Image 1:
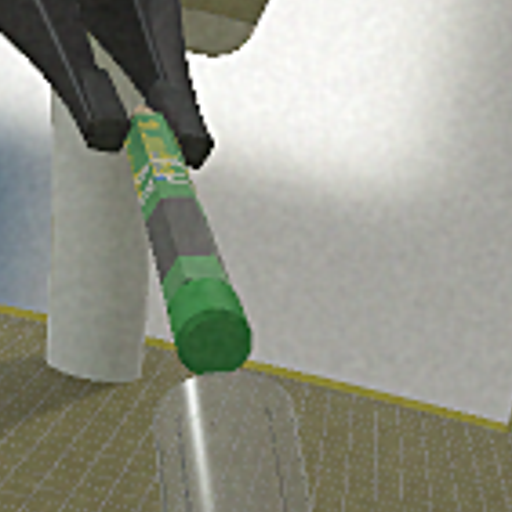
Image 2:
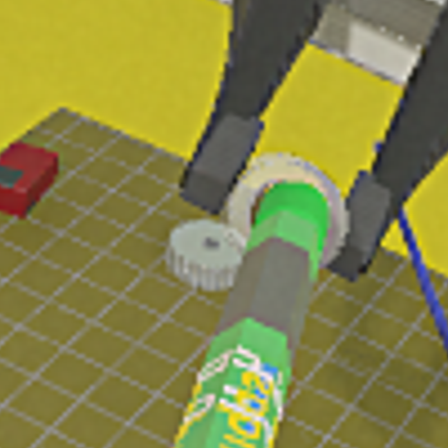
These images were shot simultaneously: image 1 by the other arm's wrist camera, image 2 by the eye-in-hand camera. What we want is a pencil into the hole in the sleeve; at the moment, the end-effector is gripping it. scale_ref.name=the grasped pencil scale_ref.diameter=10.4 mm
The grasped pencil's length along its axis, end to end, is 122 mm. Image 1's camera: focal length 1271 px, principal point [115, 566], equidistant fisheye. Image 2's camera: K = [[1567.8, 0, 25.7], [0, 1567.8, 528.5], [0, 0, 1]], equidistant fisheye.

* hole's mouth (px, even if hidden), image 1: [223, 415]
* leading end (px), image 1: [215, 346]
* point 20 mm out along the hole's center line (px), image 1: [206, 303]
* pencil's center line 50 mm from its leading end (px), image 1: [174, 216]
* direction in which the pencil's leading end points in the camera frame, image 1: [0.07, 0.59, -0.80]
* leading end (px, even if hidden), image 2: [296, 210]
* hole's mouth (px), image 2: [288, 219]
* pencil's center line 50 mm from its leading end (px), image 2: [248, 367]
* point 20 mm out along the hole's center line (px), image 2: [294, 224]
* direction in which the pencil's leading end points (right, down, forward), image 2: [0.26, -0.55, 0.79]
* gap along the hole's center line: 10.4 mm
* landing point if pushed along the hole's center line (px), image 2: [292, 209]
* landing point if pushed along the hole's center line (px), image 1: [224, 407]
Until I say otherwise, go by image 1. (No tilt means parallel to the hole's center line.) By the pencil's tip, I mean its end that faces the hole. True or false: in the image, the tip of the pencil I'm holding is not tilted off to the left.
True
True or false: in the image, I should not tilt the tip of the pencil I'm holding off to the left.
False
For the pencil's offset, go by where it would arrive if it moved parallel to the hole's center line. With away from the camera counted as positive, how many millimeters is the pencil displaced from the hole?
-1.7 mm
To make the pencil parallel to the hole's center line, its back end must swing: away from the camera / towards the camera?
towards
